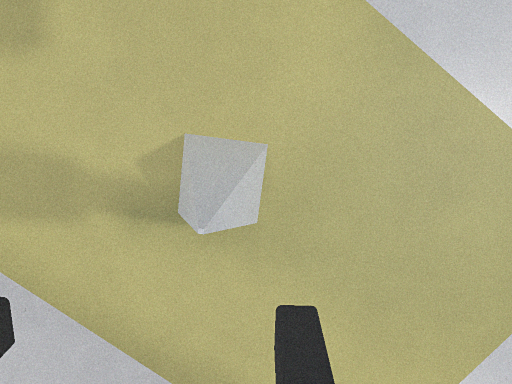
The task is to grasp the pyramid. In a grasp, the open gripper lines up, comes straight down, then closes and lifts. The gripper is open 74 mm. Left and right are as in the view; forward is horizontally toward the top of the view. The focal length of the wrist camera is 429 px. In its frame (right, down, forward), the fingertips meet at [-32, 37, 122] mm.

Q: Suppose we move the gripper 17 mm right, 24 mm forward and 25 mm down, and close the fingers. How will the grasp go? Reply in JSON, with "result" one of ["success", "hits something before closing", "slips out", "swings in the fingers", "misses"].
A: {"result": "success"}

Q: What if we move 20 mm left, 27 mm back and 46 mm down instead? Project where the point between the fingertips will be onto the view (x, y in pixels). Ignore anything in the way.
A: [129, 319]

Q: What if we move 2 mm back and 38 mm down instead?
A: [172, 271]
